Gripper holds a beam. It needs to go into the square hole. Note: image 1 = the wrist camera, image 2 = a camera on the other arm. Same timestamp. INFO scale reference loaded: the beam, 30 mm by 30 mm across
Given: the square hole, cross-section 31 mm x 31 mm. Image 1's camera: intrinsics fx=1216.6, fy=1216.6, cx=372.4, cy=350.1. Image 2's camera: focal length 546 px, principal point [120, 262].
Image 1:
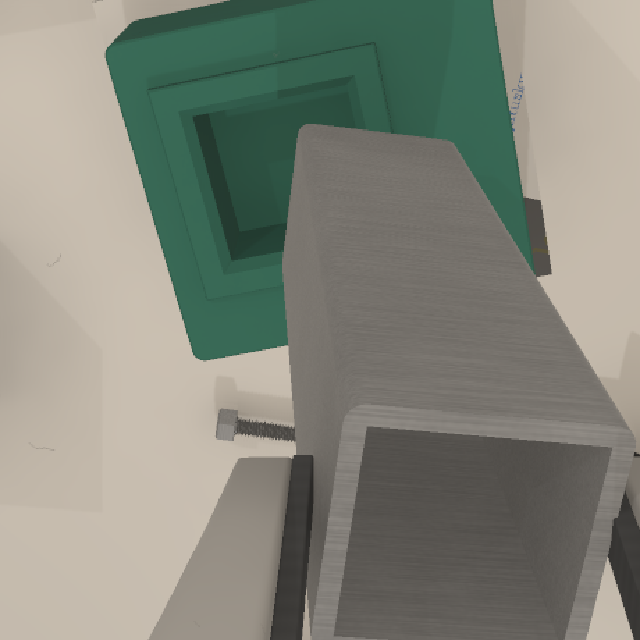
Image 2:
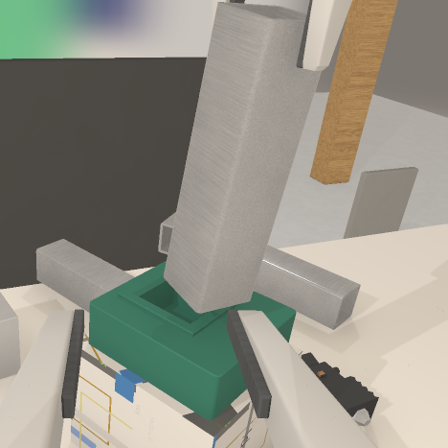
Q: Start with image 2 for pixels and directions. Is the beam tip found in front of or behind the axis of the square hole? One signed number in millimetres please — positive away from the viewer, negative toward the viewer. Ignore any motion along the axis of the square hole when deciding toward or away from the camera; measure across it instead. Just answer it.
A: -12.5
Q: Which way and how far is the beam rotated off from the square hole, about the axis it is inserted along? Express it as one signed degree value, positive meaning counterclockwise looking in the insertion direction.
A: -20°
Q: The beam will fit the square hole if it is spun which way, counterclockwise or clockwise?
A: counterclockwise
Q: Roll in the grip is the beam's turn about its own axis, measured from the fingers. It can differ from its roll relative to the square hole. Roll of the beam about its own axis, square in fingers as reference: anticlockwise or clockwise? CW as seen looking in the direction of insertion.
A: clockwise
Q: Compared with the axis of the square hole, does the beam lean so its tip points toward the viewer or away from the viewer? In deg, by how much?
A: away, 3 degrees
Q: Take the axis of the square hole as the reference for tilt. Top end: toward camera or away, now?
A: toward
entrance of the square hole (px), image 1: [286, 178]
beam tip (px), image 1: [368, 208]
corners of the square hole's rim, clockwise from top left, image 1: [191, 119], [346, 87], [378, 235], [230, 264]
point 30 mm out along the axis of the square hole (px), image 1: [276, 229]
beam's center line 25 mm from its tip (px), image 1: [381, 252]
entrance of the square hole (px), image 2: [182, 294]
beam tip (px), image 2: [206, 288]
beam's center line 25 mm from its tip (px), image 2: [218, 241]
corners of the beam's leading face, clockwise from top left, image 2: [161, 275], [213, 265], [252, 300], [197, 314]
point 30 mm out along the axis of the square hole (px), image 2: [189, 239]
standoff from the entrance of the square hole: 13.0 mm
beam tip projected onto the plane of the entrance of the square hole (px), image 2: [202, 311]
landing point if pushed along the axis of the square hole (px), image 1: [368, 188]
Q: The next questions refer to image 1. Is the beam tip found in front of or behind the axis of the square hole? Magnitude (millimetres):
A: behind, 0.2 mm
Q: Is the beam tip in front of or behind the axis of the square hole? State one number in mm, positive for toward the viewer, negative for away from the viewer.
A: -0.2
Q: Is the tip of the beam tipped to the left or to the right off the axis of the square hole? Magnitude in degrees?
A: left, 5 degrees
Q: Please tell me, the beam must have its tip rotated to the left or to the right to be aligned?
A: To the right.
